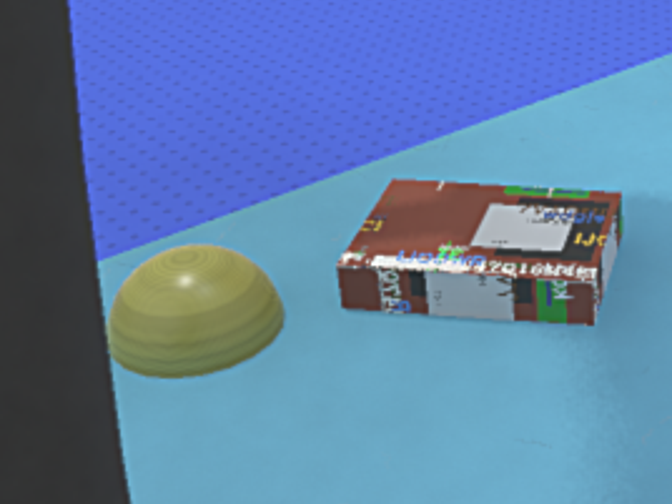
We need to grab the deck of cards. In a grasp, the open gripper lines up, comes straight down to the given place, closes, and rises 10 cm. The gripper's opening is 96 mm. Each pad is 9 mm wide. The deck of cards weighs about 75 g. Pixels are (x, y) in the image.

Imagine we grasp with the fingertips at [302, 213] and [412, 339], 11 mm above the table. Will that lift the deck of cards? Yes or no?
No
